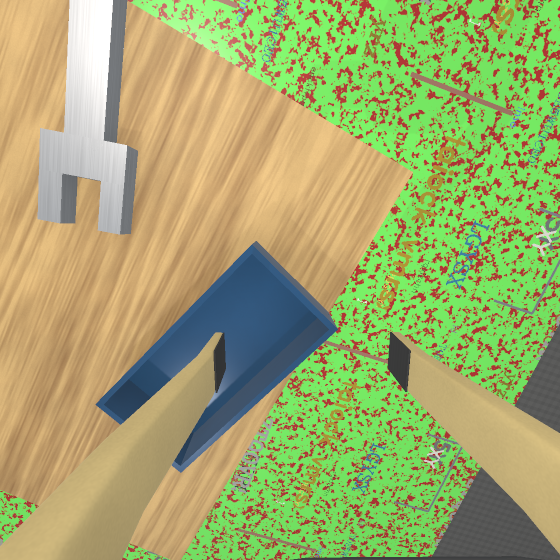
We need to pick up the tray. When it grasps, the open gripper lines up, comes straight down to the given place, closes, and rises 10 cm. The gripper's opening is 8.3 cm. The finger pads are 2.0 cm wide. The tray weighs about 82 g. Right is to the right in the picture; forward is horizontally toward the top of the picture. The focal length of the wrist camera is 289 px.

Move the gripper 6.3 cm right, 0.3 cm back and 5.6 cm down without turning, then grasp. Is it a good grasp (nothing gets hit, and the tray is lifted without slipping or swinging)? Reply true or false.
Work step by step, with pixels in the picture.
Open fingertips: (330, 320) and (449, 319)
Their height above the table: 1.6 cm
Way in: a finger hits the tray at (336, 327).
Answer: false

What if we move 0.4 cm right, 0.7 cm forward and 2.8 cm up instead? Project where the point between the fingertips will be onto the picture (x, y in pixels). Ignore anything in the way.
(322, 363)

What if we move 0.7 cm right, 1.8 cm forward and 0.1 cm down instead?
(320, 315)

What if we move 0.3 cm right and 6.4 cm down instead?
(303, 312)

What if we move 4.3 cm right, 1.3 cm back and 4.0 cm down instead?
(366, 343)

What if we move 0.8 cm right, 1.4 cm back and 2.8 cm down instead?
(314, 352)

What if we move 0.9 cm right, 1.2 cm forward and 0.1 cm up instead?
(325, 328)

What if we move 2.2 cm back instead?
(306, 390)

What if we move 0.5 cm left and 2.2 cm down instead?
(295, 333)
